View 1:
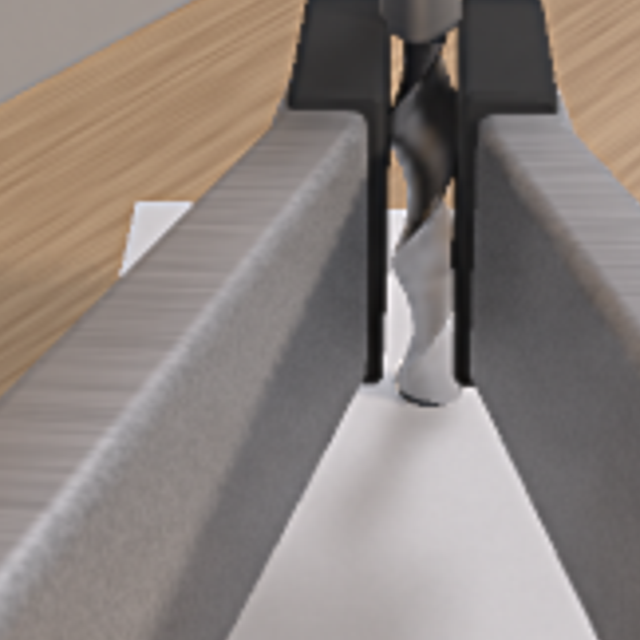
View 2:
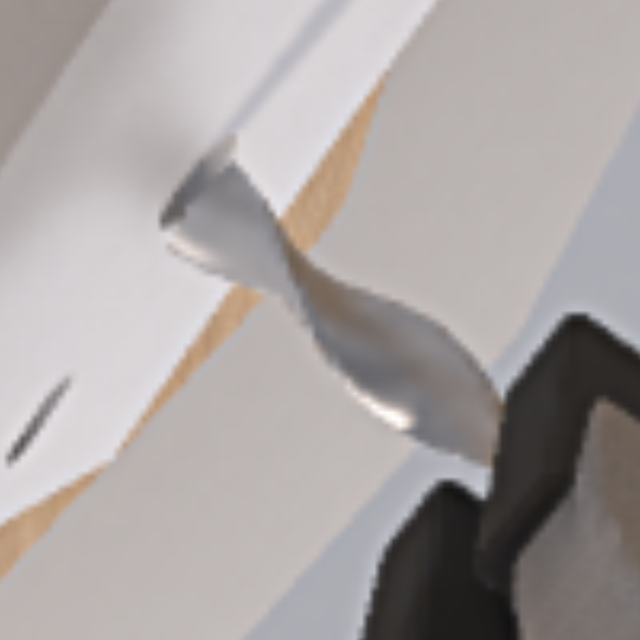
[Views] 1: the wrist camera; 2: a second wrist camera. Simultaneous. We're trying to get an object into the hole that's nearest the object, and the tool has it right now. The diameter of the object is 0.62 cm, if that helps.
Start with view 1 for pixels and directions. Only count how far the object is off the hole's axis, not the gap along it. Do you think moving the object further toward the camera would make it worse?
Yes
